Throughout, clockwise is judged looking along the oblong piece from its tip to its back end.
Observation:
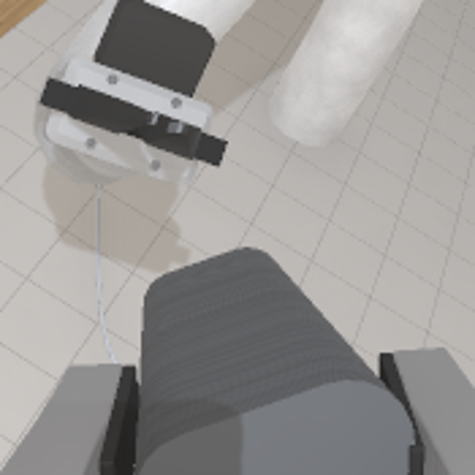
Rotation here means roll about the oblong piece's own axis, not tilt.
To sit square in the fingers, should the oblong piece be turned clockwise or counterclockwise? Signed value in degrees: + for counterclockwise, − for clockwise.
16
